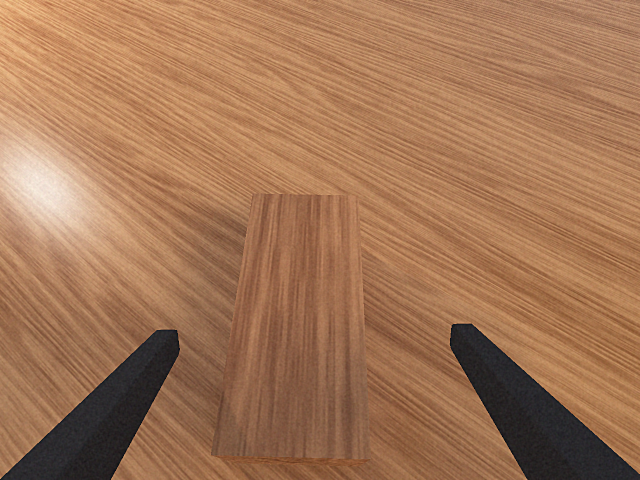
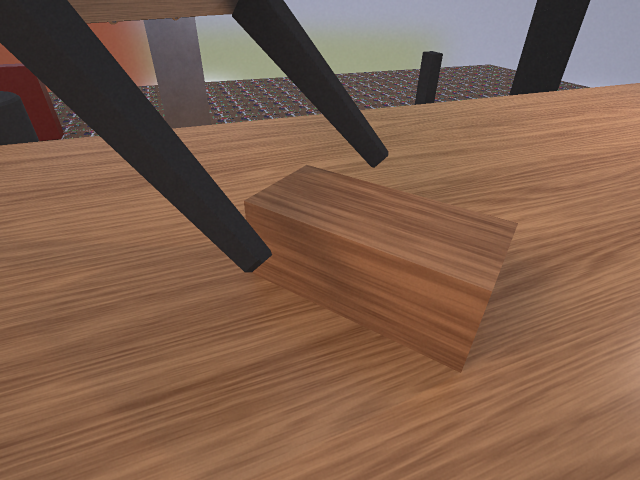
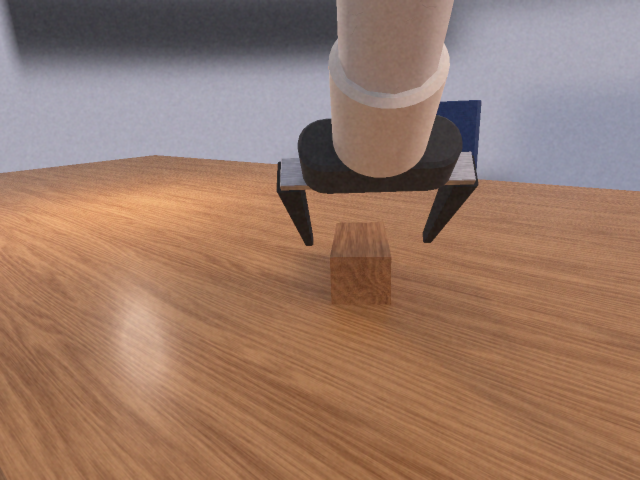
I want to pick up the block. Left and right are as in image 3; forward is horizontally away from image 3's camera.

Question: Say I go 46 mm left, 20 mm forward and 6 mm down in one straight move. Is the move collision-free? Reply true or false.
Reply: false
